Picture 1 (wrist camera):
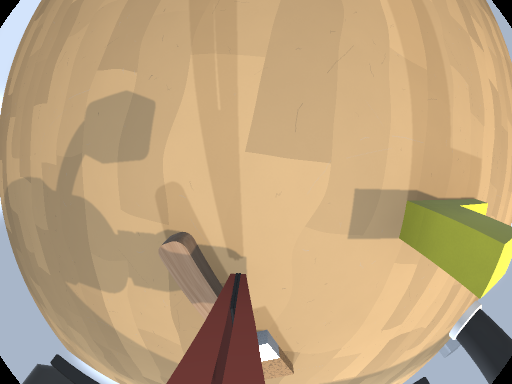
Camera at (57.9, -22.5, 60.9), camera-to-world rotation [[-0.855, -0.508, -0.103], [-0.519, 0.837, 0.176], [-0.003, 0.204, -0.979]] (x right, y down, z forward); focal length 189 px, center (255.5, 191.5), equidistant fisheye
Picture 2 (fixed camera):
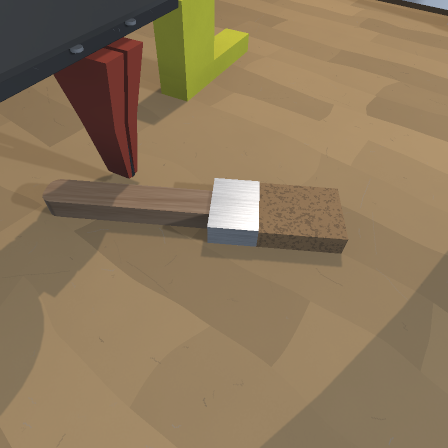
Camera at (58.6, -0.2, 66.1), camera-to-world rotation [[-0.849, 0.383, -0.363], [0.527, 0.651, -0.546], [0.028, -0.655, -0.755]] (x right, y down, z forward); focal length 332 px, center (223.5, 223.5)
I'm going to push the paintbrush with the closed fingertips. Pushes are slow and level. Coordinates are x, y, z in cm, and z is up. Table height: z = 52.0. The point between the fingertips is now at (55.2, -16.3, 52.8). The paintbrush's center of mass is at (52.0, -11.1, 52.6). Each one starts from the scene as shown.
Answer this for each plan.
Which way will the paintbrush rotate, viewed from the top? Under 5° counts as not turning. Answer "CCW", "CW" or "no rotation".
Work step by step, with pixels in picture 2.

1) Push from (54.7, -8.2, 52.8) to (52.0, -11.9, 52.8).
Center of mass: (213, 209)
Path: (195, 264) to (207, 196)
Looking along the push, its line passes 0.5 cm left of the center of mass.
Pushing on the left turns it clockwise.
Answer: CW

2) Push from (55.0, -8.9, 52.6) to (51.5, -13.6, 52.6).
Center of mass: (213, 209)
Path: (184, 259) to (199, 180)
Looking along the push, its line passes 1.1 cm left of the center of mass.
Pushing on the left turns it clockwise.
Answer: CW

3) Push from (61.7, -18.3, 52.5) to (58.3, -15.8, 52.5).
Center of mass: (213, 209)
Path: (4, 194) to (75, 200)
The line of the push goes through the center of mass.
That leaves almost no lever to turn it.
Answer: no rotation
